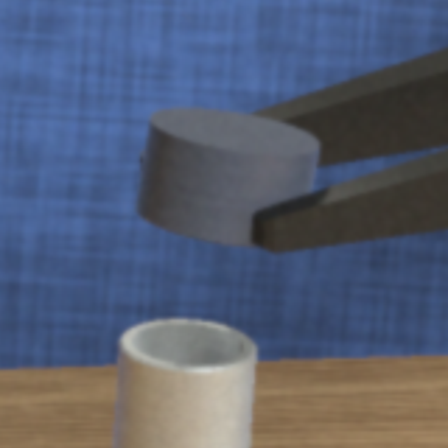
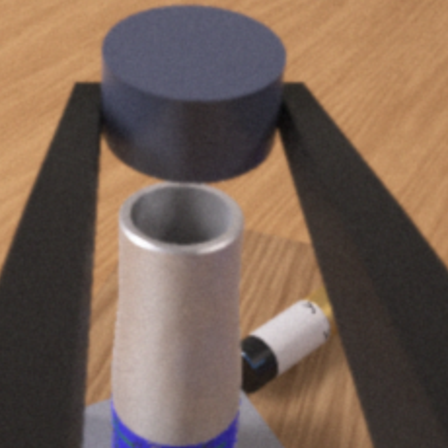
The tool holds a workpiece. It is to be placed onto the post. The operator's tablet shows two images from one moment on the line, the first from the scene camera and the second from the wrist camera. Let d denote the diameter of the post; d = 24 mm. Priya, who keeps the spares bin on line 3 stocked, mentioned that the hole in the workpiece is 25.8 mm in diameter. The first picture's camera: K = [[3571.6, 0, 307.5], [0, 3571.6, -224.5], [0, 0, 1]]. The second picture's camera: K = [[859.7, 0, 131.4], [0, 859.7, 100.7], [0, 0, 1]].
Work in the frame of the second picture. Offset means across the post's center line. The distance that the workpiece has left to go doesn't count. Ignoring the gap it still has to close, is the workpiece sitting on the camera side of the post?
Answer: Yes
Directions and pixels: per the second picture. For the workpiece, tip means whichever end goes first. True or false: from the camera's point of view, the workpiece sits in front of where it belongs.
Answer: True
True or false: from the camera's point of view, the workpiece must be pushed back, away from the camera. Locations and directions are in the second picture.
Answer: True
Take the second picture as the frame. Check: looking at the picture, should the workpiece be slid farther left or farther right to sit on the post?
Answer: Farther left
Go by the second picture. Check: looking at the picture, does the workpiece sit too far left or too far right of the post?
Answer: Too far right
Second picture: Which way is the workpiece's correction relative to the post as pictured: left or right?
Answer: Left
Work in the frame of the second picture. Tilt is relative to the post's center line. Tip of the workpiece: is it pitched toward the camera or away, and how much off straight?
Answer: Away, 7°
